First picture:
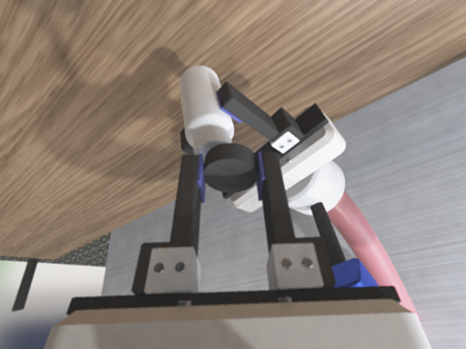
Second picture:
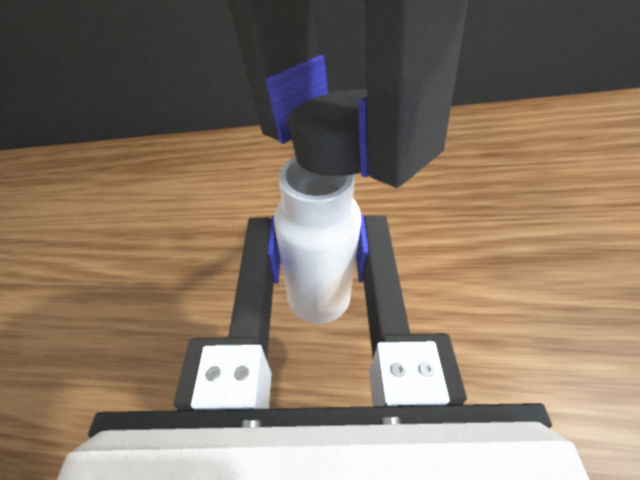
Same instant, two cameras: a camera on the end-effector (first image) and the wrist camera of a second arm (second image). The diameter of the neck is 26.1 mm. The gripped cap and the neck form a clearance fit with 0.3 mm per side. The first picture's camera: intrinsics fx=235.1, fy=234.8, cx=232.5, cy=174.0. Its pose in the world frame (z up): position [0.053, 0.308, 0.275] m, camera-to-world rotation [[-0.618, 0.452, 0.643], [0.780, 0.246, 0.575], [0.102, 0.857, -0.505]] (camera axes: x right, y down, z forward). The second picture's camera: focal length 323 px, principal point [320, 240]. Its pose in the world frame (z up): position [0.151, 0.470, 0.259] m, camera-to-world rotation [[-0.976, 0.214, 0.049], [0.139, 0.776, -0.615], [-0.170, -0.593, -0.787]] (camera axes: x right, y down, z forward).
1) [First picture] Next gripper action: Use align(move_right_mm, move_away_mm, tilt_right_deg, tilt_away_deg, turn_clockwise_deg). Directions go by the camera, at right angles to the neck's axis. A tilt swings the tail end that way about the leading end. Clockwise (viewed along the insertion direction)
align(-8.8, 3.8, 13, 2, 0)
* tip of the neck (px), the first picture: [214, 154]
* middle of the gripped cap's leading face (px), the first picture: [230, 161]
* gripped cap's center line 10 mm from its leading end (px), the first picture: [230, 174]
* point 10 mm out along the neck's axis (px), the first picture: [217, 166]
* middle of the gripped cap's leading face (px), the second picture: [346, 149]
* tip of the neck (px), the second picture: [316, 174]
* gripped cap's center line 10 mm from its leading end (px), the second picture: [342, 117]
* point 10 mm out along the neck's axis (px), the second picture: [316, 149]
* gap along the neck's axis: 1.18 cm
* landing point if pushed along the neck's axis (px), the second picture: [344, 178]
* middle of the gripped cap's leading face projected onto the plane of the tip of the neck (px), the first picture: [227, 147]
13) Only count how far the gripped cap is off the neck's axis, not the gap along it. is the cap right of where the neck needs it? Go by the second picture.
yes
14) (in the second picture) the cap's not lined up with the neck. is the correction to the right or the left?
to the left
